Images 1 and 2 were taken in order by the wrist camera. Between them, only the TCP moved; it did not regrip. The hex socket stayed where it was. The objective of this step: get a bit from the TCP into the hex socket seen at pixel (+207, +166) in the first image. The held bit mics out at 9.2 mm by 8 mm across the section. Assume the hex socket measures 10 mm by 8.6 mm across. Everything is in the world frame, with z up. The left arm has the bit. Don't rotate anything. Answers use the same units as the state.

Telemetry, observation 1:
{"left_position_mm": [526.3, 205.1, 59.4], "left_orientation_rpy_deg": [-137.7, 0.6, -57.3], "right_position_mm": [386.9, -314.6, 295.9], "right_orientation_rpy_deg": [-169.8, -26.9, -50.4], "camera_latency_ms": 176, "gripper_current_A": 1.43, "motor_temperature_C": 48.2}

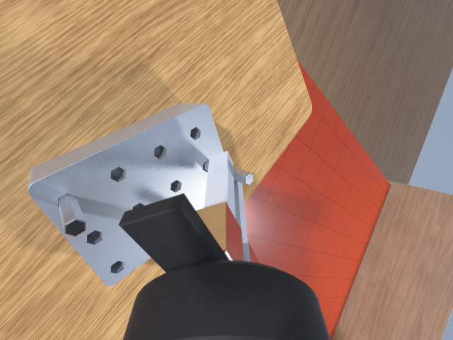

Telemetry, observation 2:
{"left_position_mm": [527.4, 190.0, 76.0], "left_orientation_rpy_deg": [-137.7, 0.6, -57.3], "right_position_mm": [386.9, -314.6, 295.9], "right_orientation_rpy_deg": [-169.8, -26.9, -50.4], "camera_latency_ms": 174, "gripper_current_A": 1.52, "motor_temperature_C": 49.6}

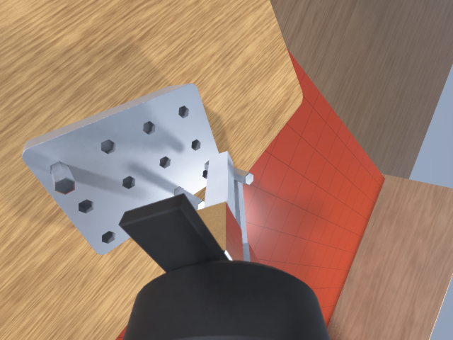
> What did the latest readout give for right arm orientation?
[-169.8, -26.9, -50.4]
